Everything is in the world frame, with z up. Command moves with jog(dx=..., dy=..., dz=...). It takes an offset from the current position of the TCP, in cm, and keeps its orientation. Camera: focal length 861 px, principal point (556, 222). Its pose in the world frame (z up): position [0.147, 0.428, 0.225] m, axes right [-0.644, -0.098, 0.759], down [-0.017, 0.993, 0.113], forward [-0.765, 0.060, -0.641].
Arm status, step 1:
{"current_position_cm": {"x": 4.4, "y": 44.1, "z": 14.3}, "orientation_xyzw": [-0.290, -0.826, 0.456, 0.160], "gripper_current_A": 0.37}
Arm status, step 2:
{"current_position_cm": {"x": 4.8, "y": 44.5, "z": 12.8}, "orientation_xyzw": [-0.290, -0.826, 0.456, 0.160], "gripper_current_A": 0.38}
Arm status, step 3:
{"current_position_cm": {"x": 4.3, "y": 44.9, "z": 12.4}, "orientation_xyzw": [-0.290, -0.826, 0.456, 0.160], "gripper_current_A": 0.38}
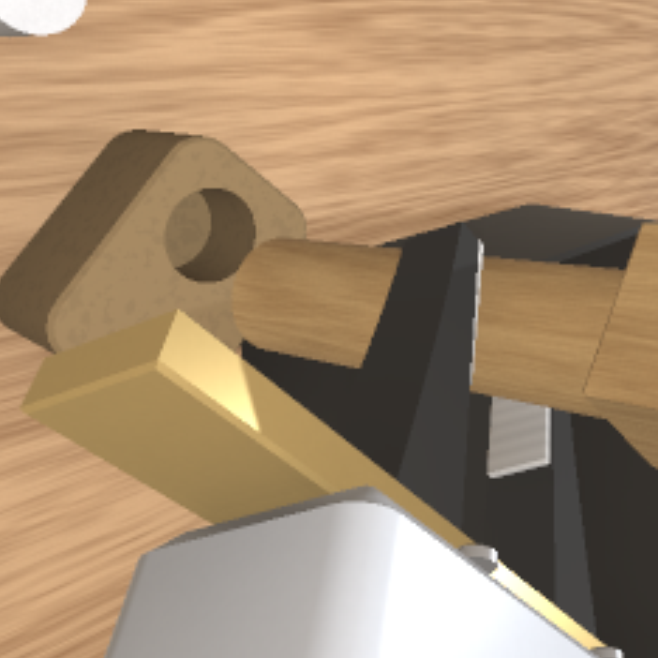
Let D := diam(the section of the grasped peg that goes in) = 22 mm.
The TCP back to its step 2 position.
jog(dx=0.5, dy=-0.4, dz=0.4)
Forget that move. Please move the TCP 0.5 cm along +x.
jog(dx=0.5, dy=0.0, dz=0.0)
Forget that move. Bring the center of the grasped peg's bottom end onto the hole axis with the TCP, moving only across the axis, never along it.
jog(dx=-0.8, dy=-0.6, dz=0.0)
